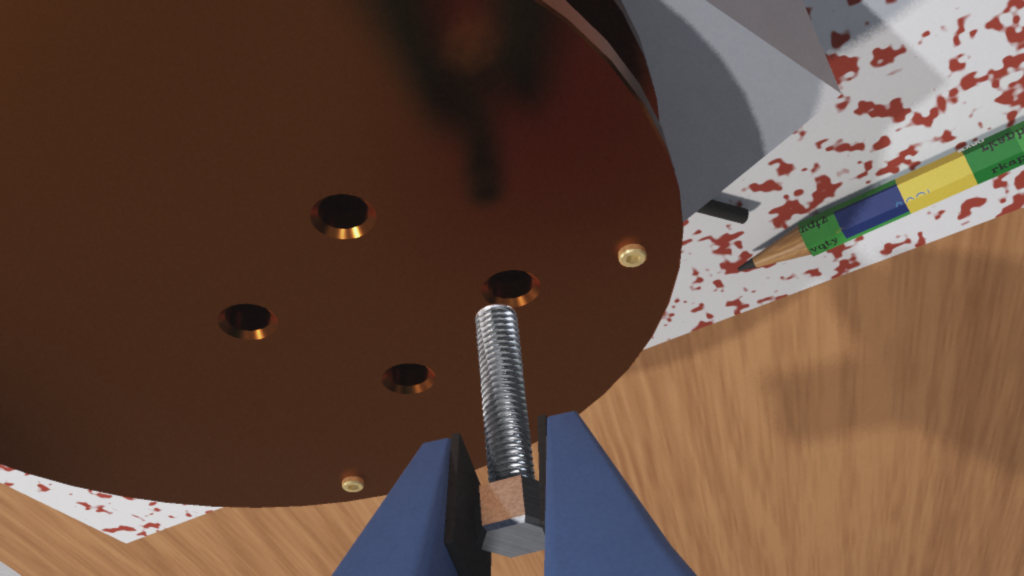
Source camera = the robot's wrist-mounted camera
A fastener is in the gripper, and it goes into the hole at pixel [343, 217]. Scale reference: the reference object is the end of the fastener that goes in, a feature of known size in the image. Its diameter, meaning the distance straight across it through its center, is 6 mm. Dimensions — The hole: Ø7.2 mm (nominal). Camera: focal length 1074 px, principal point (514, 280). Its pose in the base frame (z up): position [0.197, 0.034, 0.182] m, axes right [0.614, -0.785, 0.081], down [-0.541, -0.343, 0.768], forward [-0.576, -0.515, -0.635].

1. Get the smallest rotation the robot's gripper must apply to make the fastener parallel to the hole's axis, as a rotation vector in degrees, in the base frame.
[0, 0, 0]

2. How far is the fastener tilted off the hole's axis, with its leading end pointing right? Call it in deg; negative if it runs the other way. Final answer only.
-0.3

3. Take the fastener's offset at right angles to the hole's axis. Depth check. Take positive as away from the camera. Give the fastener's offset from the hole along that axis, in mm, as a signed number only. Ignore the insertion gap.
+8.3

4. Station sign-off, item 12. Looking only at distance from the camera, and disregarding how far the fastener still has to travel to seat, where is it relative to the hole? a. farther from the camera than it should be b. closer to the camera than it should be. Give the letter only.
a

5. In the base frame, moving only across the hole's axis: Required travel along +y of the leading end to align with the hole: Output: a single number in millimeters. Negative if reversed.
+21.8

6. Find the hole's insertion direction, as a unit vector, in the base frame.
[0.00, 0.00, -1.00]

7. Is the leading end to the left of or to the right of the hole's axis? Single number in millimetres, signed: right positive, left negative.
+20.9

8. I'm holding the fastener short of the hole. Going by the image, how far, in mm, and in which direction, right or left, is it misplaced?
20.9 mm, right

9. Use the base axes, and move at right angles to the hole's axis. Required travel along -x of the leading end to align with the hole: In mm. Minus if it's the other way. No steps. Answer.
+5.3

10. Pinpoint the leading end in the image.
(496, 315)

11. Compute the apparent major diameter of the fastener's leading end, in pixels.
41 px

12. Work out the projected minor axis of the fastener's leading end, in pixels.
25 px

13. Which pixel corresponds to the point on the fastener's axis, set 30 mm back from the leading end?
(514, 509)

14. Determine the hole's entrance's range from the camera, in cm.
15.2 cm

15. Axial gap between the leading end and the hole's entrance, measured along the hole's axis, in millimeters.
12.0 mm

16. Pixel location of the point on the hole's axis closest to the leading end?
(341, 283)

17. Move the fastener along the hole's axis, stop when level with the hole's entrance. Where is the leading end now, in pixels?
(490, 251)
